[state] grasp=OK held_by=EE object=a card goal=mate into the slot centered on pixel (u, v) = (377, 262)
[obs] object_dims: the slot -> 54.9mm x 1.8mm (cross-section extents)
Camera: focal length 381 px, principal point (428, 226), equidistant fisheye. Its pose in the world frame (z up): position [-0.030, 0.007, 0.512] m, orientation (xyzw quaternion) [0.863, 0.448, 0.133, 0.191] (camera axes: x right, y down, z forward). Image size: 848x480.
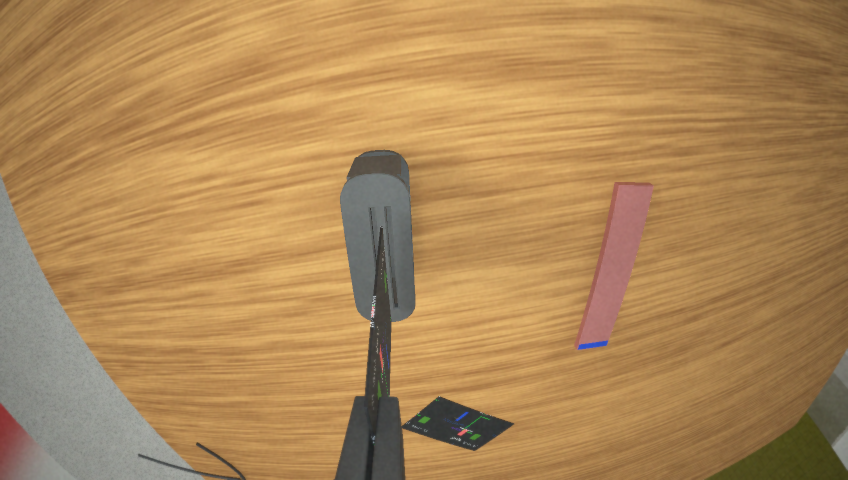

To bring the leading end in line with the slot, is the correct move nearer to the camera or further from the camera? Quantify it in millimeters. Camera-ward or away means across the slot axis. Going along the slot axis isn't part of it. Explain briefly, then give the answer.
Leading end at (386, 278), slot at (377, 262)
Gap along the axis ≈ 8.4 mm
Pushed straight in, it lands at (386, 268)
Its miss has a component of 4.9 px further from the camera
Scale that way ≈ 1.81 px/mm
Offset = 4.9 / 1.81 = 2.7 mm
Final answer: Nearer, 2.7 mm
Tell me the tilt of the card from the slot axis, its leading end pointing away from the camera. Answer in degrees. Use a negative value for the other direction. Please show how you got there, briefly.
If it were straight, the card would be seen about 34° from end-on
It's seen about 37° from end-on
Its back end leans 37 - 34 = 3° further from the camera, so its leading end points nearer to the camera
Final answer: -3
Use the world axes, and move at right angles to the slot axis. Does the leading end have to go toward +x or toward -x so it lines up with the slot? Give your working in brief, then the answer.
Move to the right ≈ -4.6 mm, along [0.67, 0.74, 0.00]
Move further from the camera ≈ -2.7 mm, along [0.74, -0.67, 0.00]
x: -4.6 × 0.67 + -2.7 × 0.74 = -5.1 mm
Final answer: -x
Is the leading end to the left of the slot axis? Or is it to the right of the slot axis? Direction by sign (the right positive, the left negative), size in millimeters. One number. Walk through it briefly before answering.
Leading end at (386, 278), slot at (377, 262)
Gap along the axis ≈ 8.4 mm
Pushed straight in, it lands at (386, 268)
Its miss has a component of 9.8 px to the right
Scale that way ≈ 2.15 px/mm
Offset = 9.8 / 2.15 = 4.6 mm
Final answer: 4.6
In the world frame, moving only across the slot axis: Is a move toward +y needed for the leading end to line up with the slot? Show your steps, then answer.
Move to the right ≈ -4.6 mm, along [0.67, 0.74, 0.00]
Move further from the camera ≈ -2.7 mm, along [0.74, -0.67, 0.00]
y: -4.6 × 0.74 + -2.7 × -0.67 = -1.6 mm
Final answer: No
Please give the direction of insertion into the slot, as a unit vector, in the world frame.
[0.00, 0.00, -1.00]
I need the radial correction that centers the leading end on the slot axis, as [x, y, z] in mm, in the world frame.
[-5.0, -1.6, 0.0]
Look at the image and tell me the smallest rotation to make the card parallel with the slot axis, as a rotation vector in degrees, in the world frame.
[-2, -2, 0]
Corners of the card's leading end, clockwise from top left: (380, 228), (382, 228), (391, 319), (389, 319)
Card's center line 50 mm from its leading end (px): (381, 364)
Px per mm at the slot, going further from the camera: 1.8
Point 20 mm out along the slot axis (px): (374, 287)
